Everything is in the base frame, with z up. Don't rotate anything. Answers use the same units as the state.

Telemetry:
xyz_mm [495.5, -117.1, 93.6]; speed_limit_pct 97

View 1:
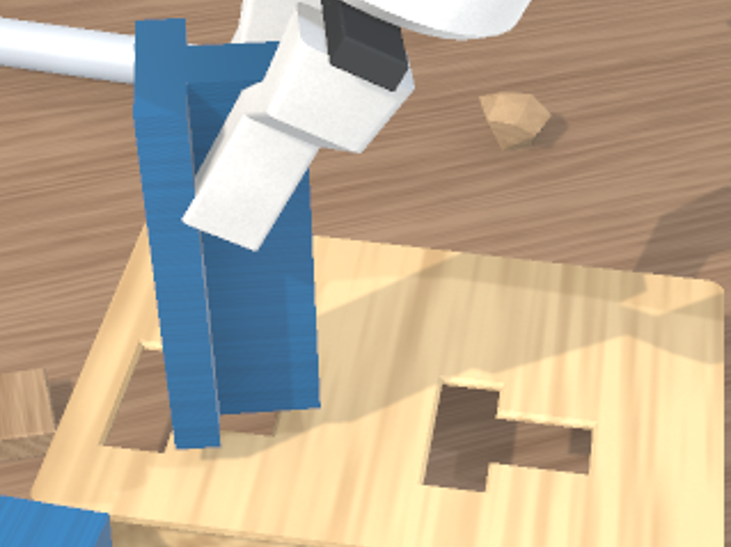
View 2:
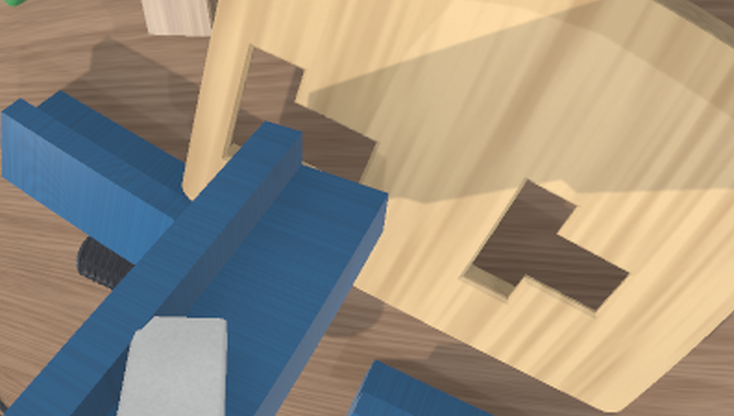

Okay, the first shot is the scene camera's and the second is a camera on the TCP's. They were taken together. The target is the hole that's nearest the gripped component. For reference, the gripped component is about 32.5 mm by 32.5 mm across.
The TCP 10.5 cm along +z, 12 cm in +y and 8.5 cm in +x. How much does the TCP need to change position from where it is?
[85.0, 120.0, 105.0]
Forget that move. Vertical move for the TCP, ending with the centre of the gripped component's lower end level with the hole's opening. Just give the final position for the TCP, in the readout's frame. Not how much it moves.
[495.5, -117.1, 85.1]
